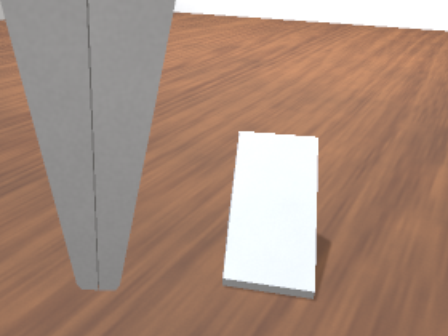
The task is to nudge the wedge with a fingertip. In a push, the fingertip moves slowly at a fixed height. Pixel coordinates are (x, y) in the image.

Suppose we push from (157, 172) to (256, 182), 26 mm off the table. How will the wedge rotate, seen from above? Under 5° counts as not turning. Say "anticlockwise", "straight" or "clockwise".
straight
